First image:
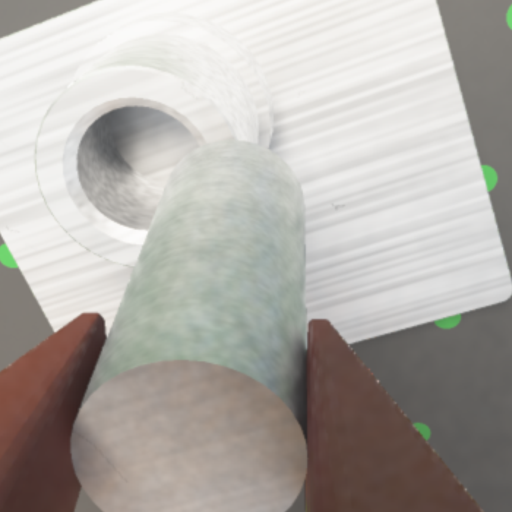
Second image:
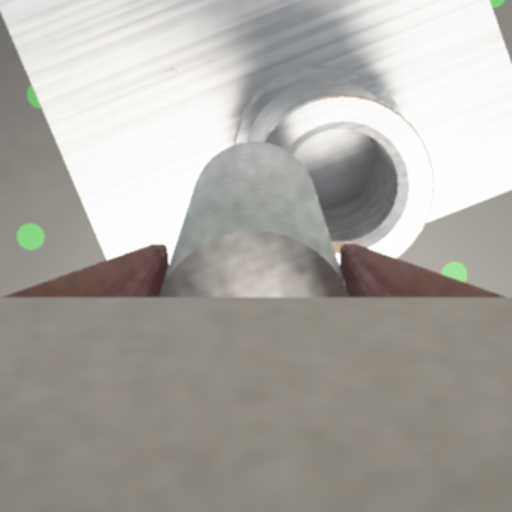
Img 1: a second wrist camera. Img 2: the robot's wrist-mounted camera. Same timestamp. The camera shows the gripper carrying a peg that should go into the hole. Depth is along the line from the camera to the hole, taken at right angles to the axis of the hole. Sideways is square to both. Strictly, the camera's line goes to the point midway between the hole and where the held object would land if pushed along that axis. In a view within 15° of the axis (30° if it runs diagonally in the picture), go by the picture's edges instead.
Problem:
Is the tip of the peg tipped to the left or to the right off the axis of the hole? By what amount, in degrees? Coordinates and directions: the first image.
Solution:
left, 2 deg
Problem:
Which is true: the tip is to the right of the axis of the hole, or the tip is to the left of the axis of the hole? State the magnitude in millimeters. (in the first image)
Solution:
right, 14 mm
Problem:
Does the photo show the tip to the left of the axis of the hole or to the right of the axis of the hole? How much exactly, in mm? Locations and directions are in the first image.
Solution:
right, 14 mm
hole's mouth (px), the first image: (139, 174)
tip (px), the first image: (233, 207)
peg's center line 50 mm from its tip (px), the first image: (191, 445)
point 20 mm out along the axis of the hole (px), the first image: (105, 228)
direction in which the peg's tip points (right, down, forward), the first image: [0.03, -0.47, 0.88]
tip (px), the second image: (254, 202)
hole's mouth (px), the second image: (342, 188)
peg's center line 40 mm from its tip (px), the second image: (254, 288)
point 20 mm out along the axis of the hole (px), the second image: (361, 220)
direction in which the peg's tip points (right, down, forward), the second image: [0.00, -0.11, 0.99]
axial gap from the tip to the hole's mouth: 11 mm
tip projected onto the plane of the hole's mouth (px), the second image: (251, 186)
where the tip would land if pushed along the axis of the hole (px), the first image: (241, 180)
